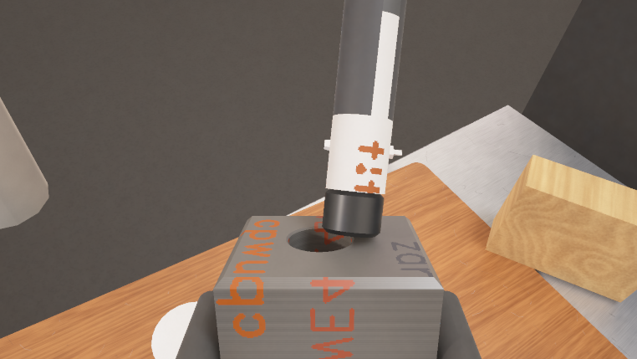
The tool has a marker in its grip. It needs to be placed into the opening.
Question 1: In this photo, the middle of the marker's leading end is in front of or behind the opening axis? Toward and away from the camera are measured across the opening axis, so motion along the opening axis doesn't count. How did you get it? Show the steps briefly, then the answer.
Leading end at [350, 233], opening at [320, 238]
Gap along the axis ≈ 1.7 mm
Pushed straight in, it lands at [350, 240]
Its miss has a component of 1.9 px toward the viewer
Scale that way ≈ 1.68 px/mm
Offset = 1.9 / 1.68 = 1.1 mm
=> In front

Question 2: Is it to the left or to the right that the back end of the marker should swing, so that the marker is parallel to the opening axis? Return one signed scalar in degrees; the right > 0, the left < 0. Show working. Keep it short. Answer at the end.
Leading end at [350, 233]
30 mm back along its center line: [365, 98]
If it were straight, that would be at [353, 95]
The difference has a component of 13.6 px to the right
At about 4.75 px/mm, that's 13.6 / 4.75 = 2.9 mm
Its back end leans asin(2.9 / 30) = 6° that way, so its leading end points to the left
=> -6

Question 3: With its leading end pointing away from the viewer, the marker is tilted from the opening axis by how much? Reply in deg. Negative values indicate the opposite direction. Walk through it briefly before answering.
If it were straight, the marker would be seen about 68° from end-on
It's seen about 83° from end-on
Its back end leans 83 - 68 = 15° away from the viewer, so its leading end points toward the viewer
=> -15

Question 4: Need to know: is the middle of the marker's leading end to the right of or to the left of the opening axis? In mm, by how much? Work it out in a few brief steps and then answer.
Leading end at [350, 233], opening at [320, 238]
Gap along the axis ≈ 1.7 mm
Pushed straight in, it lands at [350, 240]
Its miss has a component of 30.5 px to the right
Scale that way ≈ 4.36 px/mm
Offset = 30.5 / 4.36 = 7.0 mm
=> Right, 7.0 mm
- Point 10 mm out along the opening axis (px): [319, 196]
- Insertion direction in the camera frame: [0.00, 0.93, 0.36]
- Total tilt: 16 degrees
